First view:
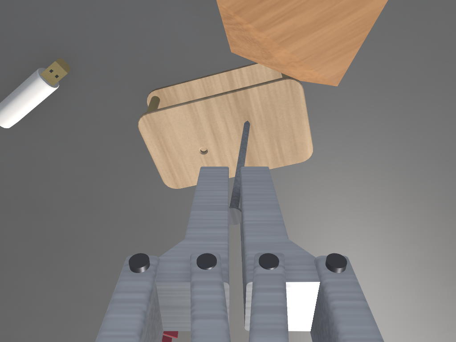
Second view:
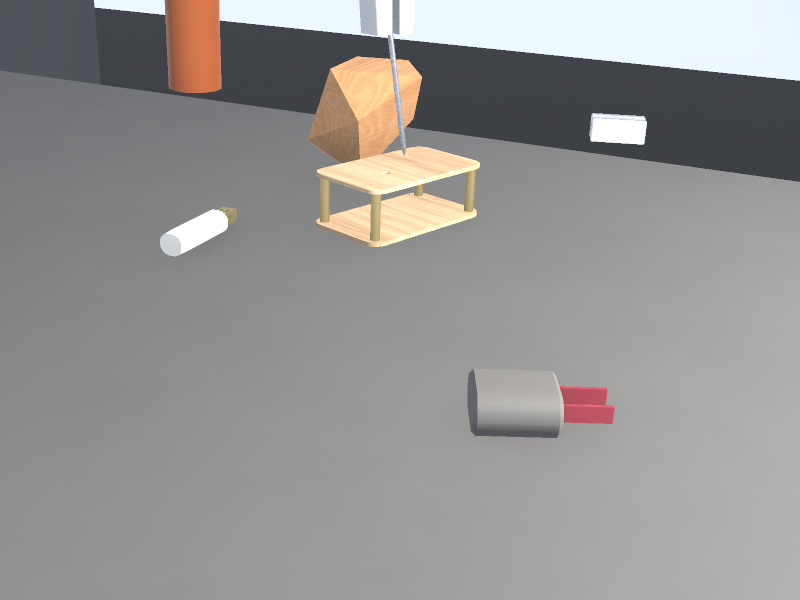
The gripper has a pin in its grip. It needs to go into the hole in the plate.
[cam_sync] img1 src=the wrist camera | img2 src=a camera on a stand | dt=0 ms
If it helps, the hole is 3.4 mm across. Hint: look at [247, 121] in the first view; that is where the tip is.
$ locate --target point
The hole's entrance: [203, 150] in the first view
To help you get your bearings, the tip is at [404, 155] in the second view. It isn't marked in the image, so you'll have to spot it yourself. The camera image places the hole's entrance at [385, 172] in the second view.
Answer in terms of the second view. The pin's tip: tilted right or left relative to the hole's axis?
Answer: Right
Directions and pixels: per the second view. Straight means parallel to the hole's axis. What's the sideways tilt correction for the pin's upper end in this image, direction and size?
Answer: Right, 9°
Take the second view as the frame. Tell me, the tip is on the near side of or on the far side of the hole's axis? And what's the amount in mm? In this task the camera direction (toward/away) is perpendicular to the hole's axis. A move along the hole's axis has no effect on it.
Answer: Far side, 27.7 mm
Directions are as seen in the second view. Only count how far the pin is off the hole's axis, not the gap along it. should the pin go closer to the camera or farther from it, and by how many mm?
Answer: closer to the camera, 27.7 mm
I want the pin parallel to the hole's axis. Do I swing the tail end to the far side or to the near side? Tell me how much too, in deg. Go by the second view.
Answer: Near side, 3°
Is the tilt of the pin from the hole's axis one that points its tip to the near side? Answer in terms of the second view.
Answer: Yes
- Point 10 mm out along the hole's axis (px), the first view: [202, 161]
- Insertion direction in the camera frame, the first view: [0.00, -0.59, 0.81]
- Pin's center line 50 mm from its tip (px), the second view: [393, 62]
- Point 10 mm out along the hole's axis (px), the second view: [386, 153]
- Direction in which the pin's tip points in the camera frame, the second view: [0.12, 0.93, 0.34]
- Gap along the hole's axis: 2.1 mm
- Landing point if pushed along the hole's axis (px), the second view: [404, 159]
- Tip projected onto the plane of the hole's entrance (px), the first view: [247, 118]
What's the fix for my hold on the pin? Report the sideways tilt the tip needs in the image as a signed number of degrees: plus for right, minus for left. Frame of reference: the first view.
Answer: -6°
